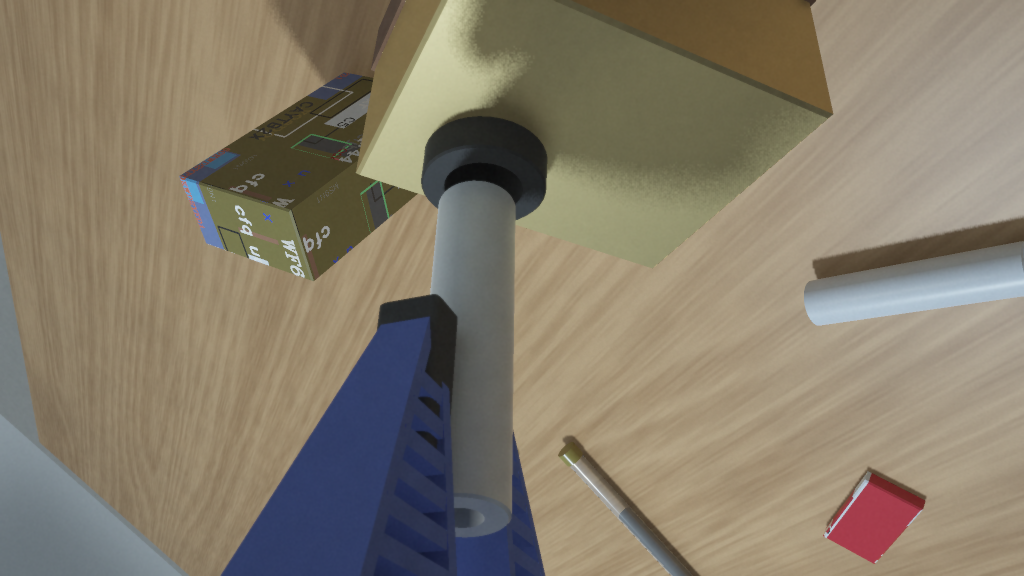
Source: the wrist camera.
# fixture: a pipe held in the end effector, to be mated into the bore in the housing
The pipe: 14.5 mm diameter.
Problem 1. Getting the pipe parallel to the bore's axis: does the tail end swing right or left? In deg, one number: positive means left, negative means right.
1

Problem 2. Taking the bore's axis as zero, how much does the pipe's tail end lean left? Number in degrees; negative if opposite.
-1

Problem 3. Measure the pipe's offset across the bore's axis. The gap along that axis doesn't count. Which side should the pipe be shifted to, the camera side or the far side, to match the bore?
The camera side, 2 mm.

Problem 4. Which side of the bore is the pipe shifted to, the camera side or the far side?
The far side, 2 mm.

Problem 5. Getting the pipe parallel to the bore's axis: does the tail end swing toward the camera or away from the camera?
Away
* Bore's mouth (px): (483,188)
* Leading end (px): (477,208)
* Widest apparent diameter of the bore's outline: 79 px
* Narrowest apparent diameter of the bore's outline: 49 px
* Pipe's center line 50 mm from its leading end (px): (464,447)
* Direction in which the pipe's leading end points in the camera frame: [0.01, -0.78, 0.63]
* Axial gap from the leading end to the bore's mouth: 3 mm
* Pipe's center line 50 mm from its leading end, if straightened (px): (455,464)
